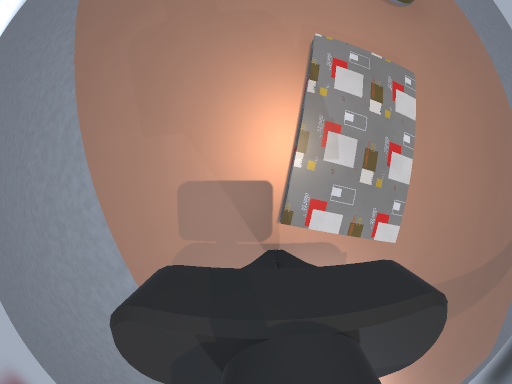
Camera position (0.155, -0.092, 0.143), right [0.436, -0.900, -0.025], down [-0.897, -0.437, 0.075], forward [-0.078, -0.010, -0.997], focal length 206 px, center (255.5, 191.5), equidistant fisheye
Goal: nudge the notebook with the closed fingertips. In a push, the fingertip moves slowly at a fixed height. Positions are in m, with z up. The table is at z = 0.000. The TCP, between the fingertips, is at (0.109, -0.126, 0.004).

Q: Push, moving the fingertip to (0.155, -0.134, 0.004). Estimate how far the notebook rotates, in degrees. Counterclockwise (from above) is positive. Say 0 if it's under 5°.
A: 0
